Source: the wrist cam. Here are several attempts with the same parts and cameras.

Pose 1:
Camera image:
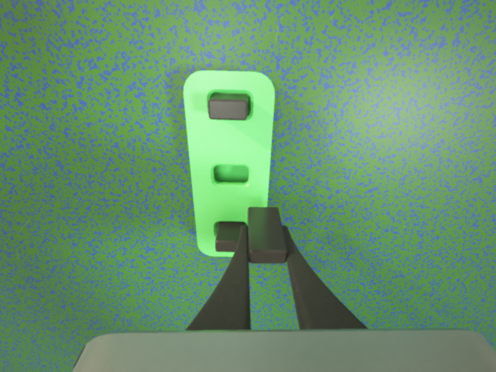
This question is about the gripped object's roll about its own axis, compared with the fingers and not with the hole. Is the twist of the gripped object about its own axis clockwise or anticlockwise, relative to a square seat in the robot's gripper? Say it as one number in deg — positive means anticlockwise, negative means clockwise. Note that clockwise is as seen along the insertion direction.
0

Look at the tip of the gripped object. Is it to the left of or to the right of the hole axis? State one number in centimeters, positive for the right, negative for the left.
+1.88

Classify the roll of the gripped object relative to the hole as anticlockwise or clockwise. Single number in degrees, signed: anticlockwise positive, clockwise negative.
0

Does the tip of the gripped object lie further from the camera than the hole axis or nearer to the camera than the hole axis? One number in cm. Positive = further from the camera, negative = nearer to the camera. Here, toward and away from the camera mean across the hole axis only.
+1.77

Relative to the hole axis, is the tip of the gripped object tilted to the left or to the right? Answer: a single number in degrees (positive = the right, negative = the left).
-1

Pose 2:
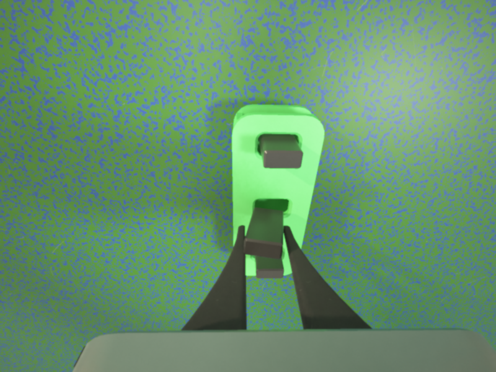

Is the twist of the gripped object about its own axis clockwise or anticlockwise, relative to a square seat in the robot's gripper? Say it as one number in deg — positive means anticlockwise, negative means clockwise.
-2

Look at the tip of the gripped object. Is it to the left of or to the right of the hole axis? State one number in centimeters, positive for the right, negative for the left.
-0.30

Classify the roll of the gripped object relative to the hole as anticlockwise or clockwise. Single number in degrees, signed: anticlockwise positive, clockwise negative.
-1

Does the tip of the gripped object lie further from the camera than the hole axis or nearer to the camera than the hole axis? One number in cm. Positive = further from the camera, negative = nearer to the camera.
+0.09

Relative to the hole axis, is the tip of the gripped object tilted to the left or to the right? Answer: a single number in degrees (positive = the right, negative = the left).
+8

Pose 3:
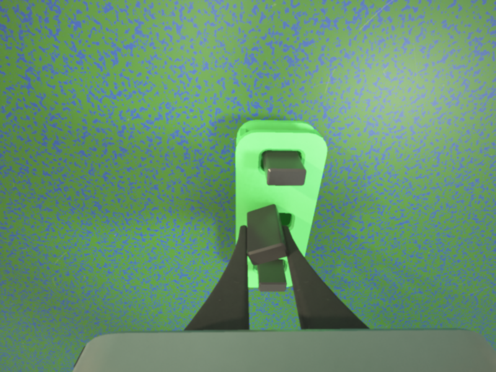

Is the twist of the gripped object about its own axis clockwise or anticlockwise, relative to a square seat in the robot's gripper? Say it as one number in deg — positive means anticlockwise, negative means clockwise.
+22

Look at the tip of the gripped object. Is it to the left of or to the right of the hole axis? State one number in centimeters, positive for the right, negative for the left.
-0.62

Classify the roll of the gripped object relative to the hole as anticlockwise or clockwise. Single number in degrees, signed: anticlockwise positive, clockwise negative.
+22

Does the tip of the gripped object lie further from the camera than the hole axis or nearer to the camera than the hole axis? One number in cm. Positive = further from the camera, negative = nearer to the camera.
-0.85

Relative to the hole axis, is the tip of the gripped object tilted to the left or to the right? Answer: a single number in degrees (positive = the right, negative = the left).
0

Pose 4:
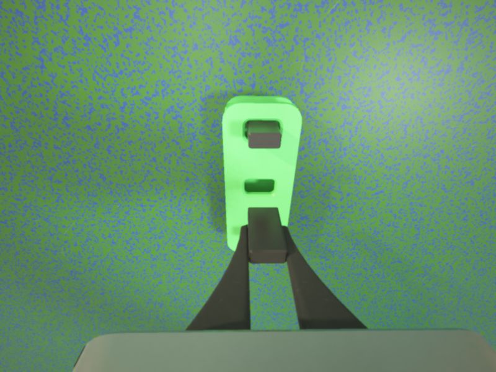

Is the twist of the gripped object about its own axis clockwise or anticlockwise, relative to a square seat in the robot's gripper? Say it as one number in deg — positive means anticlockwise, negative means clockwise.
0

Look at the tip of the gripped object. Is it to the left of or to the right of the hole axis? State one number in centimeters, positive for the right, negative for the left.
0.00

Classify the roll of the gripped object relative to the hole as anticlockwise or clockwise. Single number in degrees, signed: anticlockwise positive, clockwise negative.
0

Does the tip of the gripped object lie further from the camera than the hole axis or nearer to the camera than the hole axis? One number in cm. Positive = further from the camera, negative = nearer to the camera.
-0.01

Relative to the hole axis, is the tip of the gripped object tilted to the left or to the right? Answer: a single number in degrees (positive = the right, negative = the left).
0
